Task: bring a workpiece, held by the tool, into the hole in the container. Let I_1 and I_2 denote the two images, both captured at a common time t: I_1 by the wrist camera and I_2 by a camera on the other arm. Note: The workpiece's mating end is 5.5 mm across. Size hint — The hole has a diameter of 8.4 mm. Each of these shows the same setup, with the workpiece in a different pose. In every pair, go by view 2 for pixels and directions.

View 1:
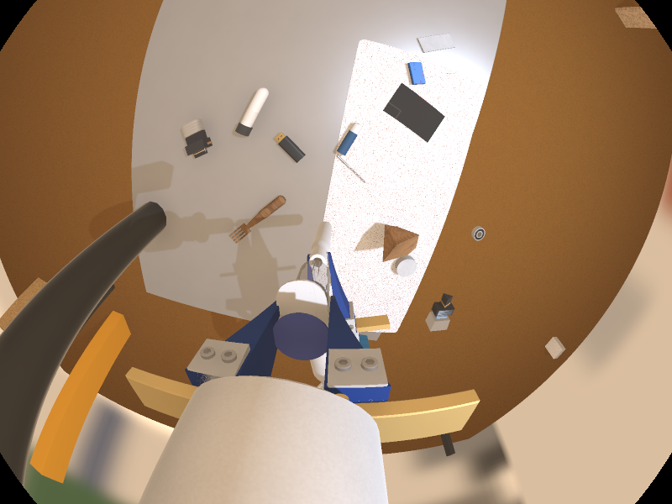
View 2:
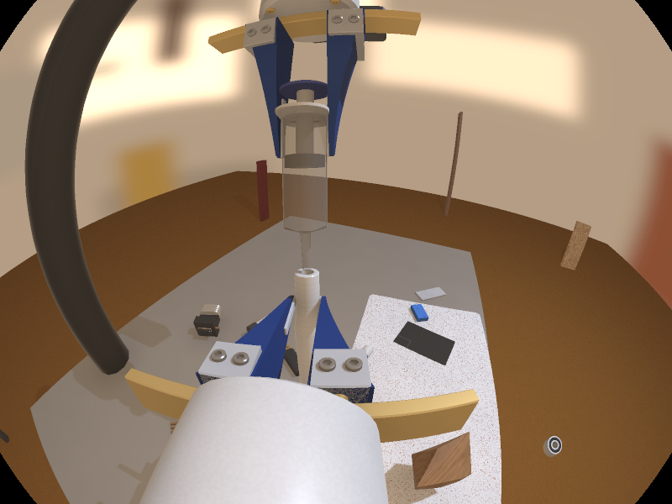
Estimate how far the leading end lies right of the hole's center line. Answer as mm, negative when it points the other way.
0.0

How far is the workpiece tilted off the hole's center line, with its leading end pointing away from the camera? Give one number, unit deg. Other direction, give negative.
0

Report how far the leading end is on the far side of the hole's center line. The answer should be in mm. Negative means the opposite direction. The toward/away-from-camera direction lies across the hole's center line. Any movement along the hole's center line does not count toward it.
0.0

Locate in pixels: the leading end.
(306, 269)

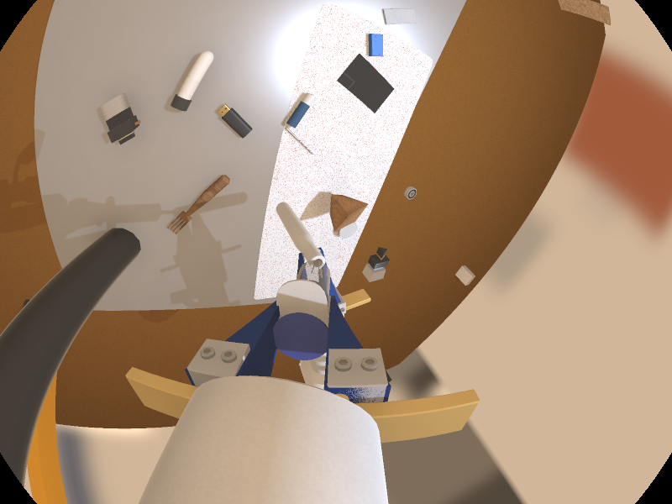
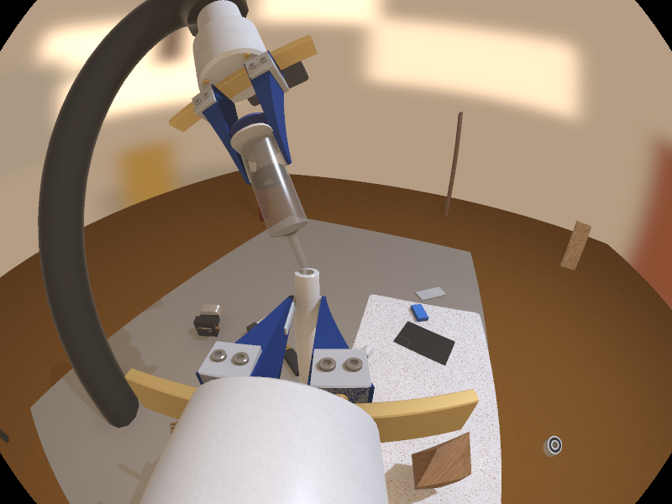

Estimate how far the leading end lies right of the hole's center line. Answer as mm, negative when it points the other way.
-0.7

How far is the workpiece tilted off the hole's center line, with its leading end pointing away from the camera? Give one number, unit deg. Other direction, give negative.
-20

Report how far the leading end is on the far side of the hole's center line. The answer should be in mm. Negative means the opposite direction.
1.3

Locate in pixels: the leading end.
(305, 269)

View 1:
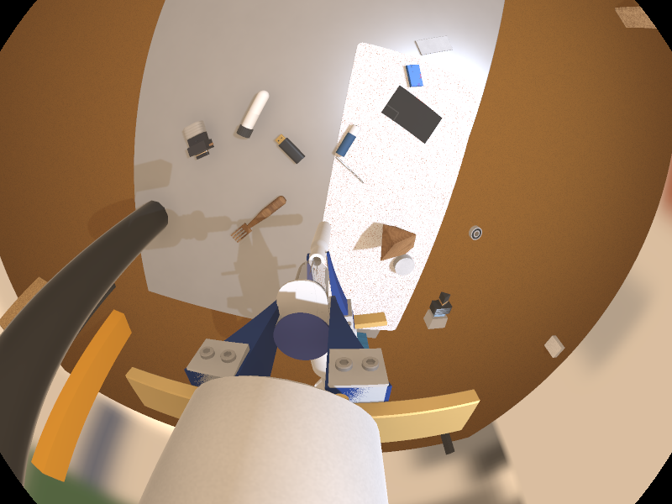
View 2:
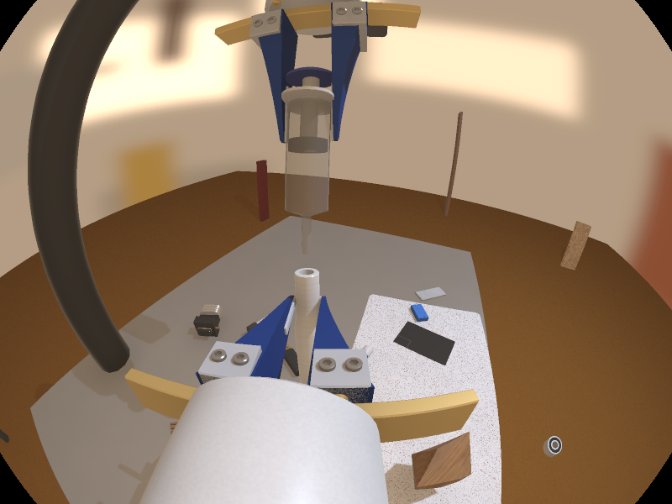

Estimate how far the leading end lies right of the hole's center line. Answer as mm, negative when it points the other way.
0.2

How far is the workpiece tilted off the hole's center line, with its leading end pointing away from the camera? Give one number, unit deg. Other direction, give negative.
0

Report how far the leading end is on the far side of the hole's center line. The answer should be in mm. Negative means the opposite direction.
2.5

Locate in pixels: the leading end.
(306, 253)

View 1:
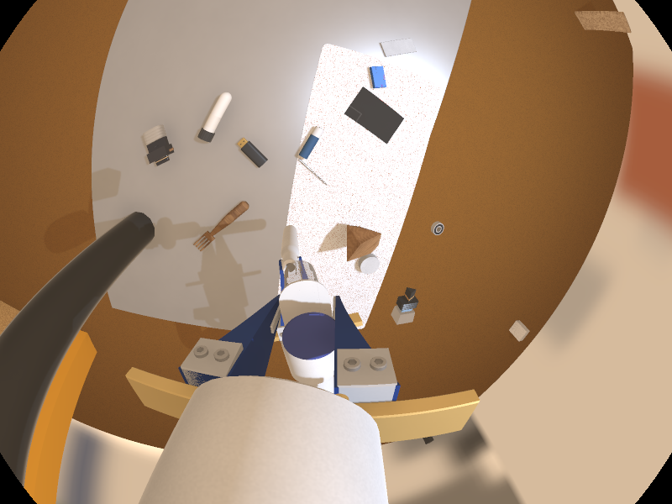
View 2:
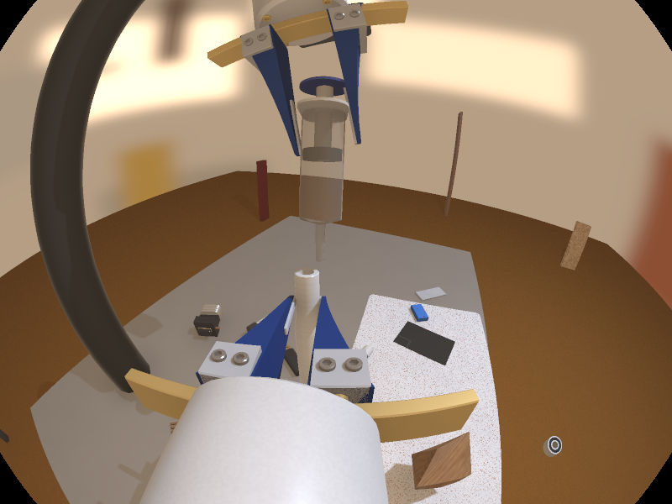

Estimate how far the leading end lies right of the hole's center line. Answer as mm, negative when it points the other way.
7.5

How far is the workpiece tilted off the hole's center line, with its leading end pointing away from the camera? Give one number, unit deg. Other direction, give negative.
0

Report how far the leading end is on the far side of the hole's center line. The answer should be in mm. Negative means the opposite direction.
4.1

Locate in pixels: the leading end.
(319, 260)

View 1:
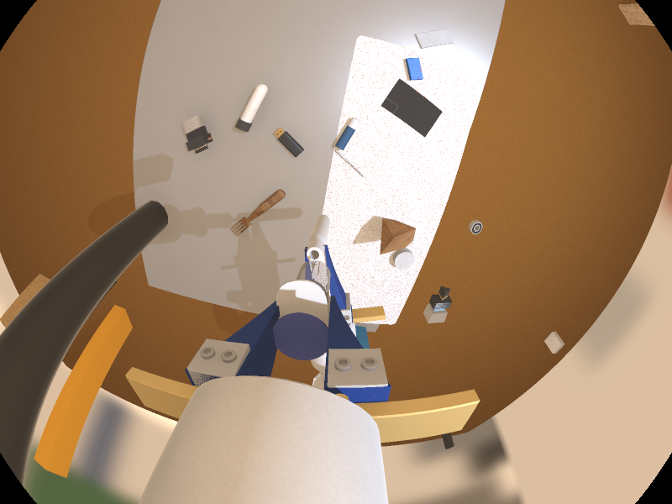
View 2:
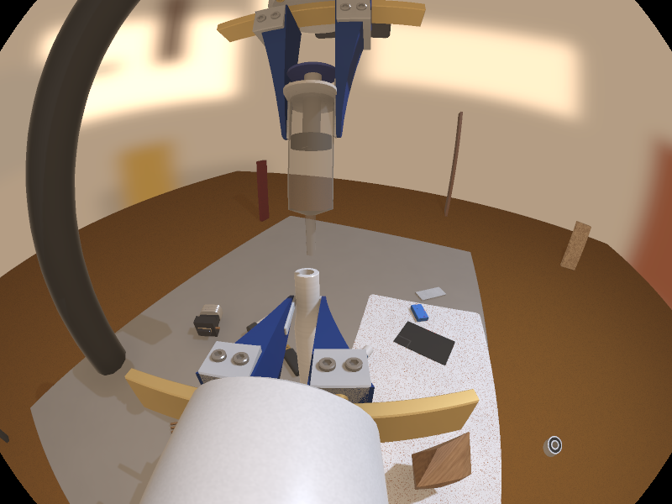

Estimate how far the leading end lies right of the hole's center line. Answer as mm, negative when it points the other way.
2.6

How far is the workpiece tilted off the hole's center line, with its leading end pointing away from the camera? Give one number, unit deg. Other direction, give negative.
-2

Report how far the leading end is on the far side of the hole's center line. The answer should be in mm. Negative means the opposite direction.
-3.5

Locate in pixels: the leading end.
(310, 254)
